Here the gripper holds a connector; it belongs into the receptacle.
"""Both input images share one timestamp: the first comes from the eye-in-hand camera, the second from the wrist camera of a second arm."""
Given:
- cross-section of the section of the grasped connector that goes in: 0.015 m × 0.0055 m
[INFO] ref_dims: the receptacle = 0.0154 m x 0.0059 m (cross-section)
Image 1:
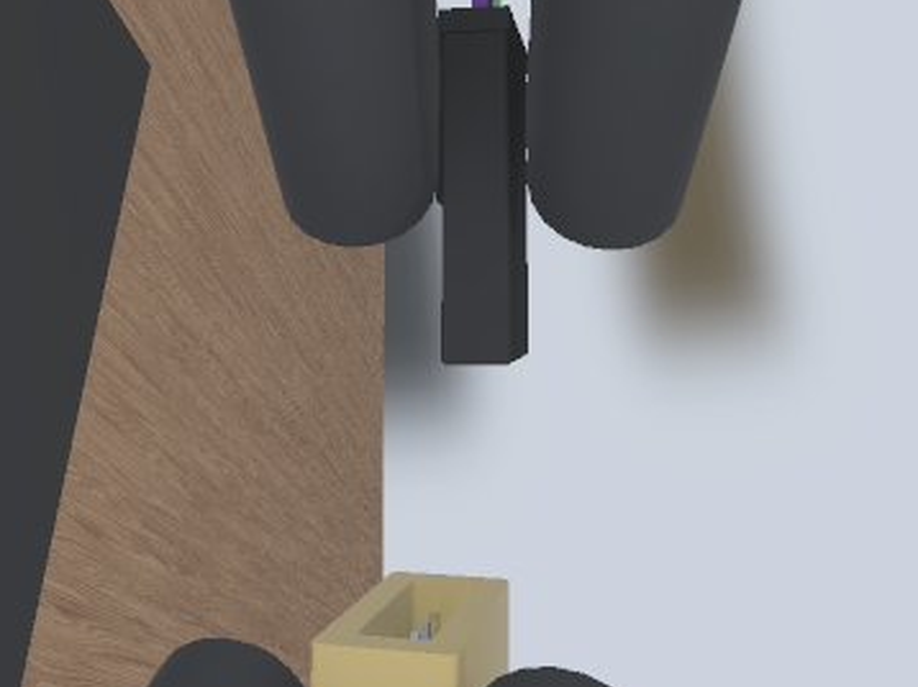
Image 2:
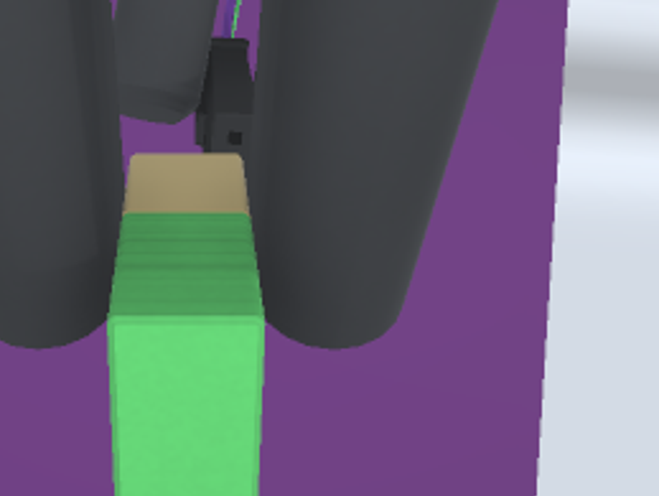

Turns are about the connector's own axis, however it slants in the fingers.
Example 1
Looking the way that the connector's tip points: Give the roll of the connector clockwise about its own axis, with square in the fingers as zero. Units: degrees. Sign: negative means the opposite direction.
8
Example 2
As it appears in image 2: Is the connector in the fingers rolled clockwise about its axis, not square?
no
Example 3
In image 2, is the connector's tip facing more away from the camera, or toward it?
toward
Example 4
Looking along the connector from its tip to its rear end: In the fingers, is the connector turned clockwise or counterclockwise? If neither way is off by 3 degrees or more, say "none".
counterclockwise
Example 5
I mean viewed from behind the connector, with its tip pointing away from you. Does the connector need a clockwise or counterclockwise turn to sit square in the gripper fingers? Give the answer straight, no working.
counterclockwise
